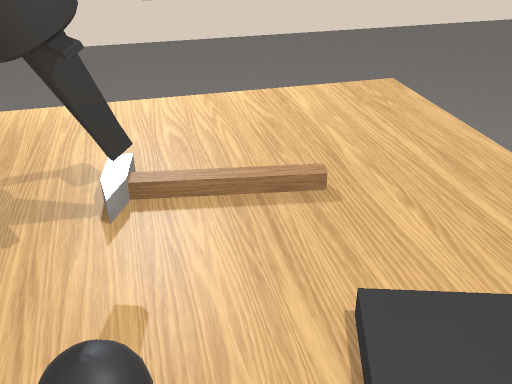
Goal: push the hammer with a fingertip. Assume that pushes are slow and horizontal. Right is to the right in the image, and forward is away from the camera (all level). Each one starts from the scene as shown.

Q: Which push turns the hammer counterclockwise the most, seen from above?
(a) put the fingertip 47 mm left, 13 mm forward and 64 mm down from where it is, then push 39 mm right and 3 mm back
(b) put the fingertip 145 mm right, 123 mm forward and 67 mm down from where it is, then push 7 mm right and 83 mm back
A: (a)
